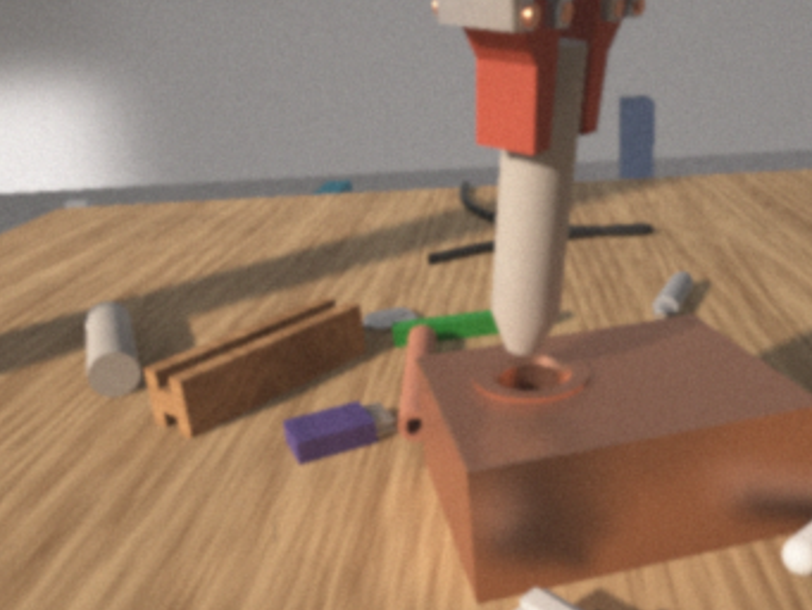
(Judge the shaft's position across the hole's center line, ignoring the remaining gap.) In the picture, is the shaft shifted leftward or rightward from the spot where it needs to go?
It's shifted leftward.
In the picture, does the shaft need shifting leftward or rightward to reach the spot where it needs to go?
It needs shifting rightward.
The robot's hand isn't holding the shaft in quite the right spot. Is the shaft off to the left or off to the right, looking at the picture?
It's off to the left.
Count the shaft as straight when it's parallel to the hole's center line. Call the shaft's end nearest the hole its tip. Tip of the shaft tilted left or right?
Left
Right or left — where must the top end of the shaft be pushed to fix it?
It must be pushed to the left.
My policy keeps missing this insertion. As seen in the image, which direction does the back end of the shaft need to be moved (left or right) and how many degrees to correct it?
Left, 7 degrees
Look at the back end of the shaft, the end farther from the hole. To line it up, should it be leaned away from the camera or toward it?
Away
